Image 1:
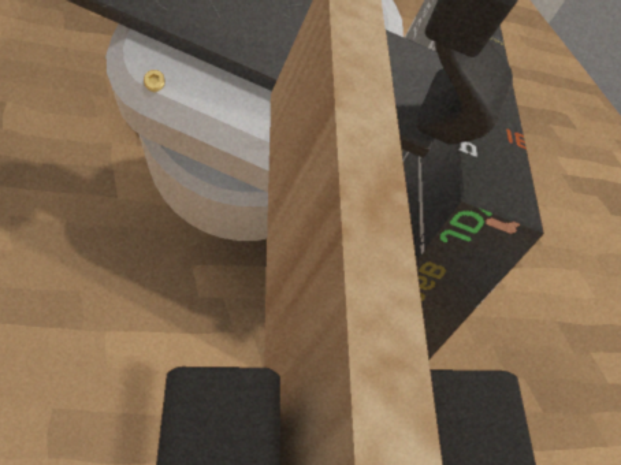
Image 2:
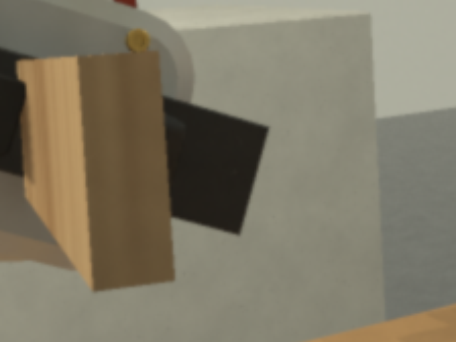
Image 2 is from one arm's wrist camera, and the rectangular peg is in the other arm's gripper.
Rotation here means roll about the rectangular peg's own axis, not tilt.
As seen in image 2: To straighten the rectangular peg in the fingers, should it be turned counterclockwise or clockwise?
Clockwise
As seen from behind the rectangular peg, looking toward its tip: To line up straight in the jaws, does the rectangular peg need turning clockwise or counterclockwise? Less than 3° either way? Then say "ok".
Counterclockwise
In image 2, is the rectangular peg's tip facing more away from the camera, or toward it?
Toward
